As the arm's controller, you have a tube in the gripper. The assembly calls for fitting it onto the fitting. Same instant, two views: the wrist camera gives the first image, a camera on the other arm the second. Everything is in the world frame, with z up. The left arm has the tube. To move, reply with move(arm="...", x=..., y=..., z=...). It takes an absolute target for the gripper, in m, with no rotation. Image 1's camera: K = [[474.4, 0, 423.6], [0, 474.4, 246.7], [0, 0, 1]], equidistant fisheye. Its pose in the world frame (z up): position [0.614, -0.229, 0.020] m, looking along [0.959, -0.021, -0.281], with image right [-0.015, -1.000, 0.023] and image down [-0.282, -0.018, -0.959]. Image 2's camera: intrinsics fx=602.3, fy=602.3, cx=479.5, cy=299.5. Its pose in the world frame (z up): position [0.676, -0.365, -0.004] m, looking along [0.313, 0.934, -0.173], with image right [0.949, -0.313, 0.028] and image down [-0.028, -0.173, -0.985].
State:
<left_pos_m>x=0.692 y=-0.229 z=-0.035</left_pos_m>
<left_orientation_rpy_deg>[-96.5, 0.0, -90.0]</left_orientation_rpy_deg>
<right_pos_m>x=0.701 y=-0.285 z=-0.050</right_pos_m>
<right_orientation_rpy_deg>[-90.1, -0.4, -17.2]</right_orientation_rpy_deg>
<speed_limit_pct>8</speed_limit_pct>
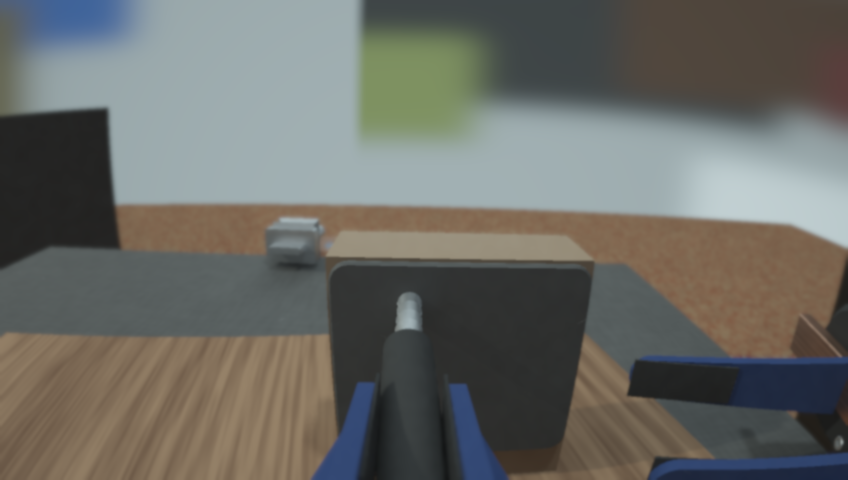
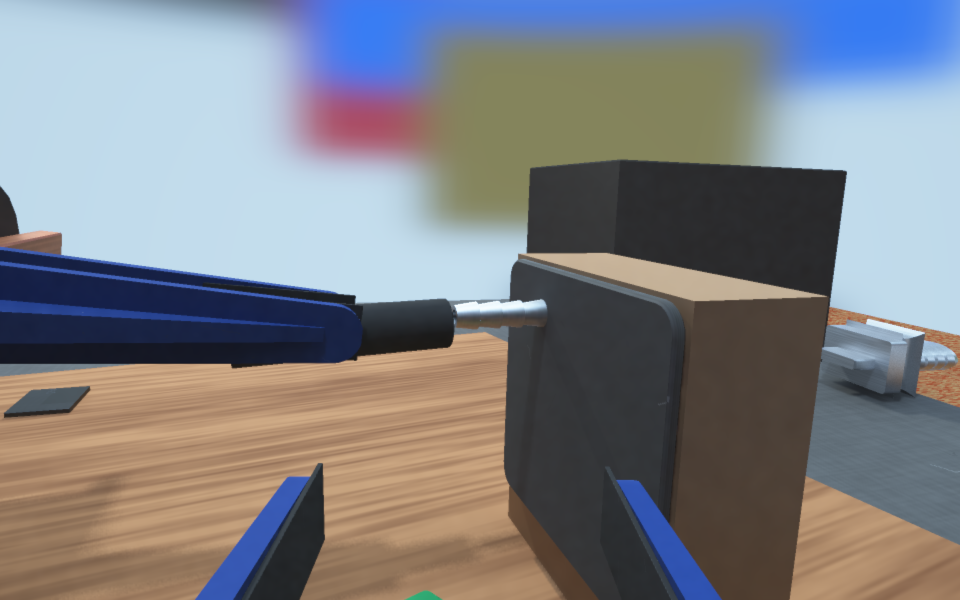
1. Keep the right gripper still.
move(arm="right", x=0.701, y=-0.285, z=-0.050)
